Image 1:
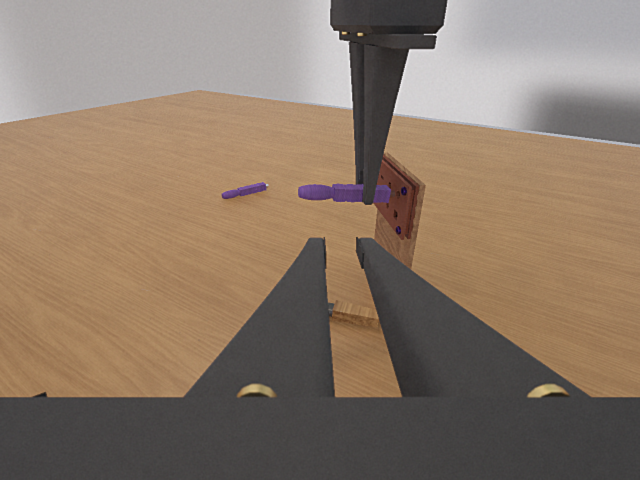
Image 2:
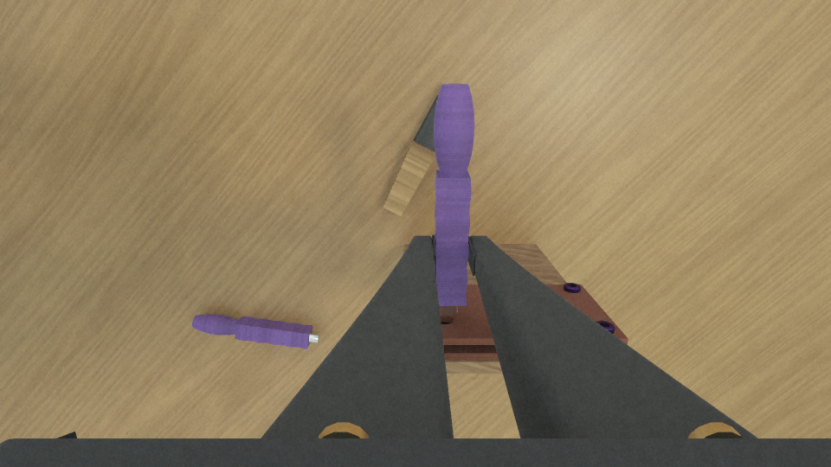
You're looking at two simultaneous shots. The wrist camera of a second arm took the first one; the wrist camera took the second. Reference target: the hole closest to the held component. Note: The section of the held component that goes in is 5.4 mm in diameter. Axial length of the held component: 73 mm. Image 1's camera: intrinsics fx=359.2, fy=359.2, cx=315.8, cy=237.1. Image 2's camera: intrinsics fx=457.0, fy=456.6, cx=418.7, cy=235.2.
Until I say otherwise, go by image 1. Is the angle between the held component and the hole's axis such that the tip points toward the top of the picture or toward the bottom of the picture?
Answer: Down

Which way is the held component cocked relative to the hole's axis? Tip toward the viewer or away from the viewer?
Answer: Away

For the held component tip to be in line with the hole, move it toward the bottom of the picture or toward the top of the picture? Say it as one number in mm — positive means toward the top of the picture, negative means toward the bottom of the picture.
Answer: -0.6

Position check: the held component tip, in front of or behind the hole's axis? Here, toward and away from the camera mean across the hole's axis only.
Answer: Behind

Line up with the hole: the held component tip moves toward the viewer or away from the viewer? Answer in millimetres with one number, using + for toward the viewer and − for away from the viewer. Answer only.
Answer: +1.4
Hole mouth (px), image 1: (398, 194)
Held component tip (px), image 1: (393, 193)
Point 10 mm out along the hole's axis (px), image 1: (385, 195)
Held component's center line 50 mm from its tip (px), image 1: (329, 192)
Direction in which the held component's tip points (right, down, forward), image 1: [0.98, -0.01, 0.22]
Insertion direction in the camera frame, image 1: [0.98, -0.09, 0.17]
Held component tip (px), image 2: (449, 311)
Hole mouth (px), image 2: (444, 319)
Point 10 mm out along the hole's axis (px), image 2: (445, 292)
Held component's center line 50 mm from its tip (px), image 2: (453, 165)
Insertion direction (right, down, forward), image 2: [0.00, 0.96, 0.29]
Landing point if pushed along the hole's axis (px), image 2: (449, 319)
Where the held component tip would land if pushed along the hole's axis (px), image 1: (397, 193)
